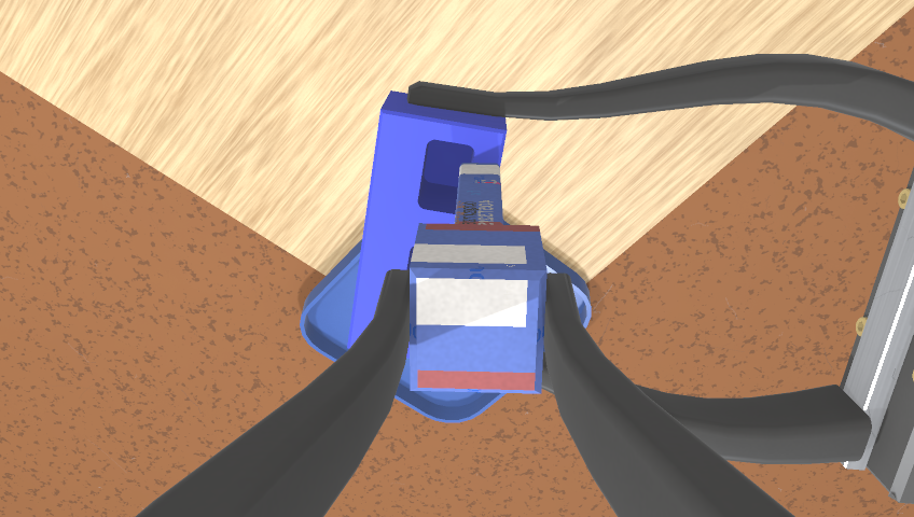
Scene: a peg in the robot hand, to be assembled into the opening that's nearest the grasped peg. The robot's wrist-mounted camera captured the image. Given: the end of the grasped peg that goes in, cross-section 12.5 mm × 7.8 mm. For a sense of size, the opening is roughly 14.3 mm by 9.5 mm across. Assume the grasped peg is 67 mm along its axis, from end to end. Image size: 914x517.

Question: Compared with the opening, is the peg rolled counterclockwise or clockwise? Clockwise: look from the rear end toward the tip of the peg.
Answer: Counterclockwise
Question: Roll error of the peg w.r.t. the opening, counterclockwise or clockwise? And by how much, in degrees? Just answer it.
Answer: 9° counterclockwise
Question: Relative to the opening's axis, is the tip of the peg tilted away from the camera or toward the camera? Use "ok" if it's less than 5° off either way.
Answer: ok
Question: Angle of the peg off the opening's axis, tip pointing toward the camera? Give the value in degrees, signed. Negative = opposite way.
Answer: 0
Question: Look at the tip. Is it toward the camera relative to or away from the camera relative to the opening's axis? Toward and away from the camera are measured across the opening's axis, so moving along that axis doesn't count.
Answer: Away
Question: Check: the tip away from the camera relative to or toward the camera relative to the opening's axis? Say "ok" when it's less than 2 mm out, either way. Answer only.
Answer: Away
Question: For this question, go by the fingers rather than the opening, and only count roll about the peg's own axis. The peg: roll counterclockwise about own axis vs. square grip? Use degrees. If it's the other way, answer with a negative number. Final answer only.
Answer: 0
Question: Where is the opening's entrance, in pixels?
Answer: (445, 177)
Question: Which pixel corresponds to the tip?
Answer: (479, 194)
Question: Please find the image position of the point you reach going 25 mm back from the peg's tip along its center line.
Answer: (478, 233)
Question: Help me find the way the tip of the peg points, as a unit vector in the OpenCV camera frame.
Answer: [0.03, -0.33, 0.94]
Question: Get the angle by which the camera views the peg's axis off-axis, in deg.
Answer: 16
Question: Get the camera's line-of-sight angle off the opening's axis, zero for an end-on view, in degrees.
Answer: 15
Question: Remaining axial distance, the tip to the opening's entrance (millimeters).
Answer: Hard to tell from nearly end-on: probably 0 to 11 mm. A side view would settle it.
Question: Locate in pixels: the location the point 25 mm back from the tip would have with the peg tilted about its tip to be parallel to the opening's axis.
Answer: (478, 233)
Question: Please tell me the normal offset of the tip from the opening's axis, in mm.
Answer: 7
